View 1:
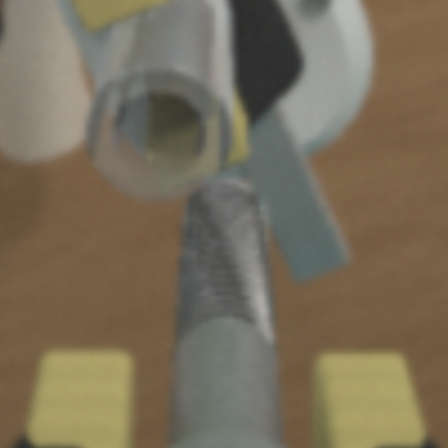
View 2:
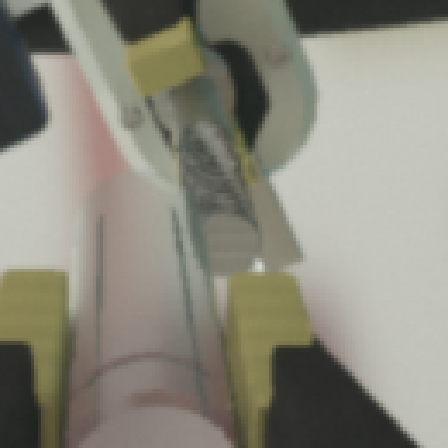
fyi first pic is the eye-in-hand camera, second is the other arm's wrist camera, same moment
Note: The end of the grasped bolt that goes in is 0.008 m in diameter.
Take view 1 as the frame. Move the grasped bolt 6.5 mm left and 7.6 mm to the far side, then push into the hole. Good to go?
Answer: No. That move goes the wrong way. Move the grasped bolt 6.5 mm left and 7.6 mm to the near side. Then push it straight in.
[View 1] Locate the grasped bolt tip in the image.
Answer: (224,215)
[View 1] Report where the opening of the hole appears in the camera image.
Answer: (159,135)
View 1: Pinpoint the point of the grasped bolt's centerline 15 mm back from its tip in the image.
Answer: (224,311)
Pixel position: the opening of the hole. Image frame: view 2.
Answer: (138,227)
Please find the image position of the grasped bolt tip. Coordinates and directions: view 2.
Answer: (227,247)
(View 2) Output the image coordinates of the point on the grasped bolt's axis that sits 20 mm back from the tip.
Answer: (206,154)
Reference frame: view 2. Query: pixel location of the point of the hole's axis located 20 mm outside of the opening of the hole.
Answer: (133,137)
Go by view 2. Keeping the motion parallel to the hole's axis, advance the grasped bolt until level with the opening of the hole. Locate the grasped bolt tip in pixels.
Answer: (227,248)
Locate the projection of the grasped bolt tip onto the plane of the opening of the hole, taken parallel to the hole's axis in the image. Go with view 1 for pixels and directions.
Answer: (224,214)
